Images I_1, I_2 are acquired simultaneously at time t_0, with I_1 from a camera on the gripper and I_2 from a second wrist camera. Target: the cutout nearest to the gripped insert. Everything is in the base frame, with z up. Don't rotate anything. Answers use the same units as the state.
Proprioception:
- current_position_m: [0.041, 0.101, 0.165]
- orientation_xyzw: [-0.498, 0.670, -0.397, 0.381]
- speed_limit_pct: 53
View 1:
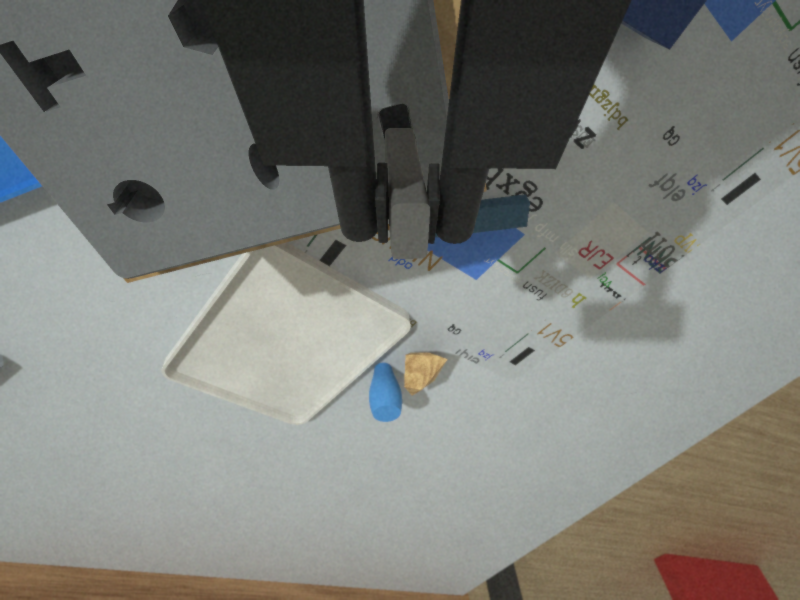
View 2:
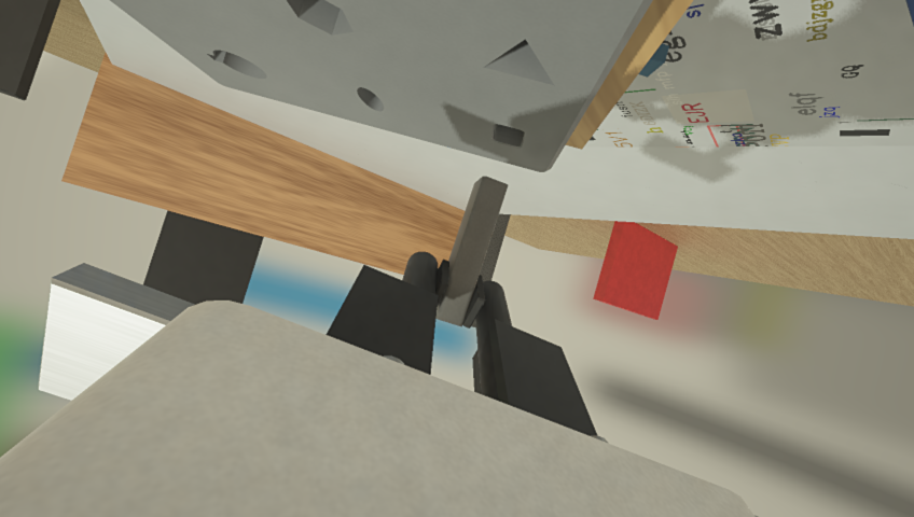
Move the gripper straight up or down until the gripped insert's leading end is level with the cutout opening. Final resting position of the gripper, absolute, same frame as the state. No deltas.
[0.041, 0.101, 0.149]
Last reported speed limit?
53%
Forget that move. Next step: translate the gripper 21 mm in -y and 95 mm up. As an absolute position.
[0.041, 0.080, 0.260]
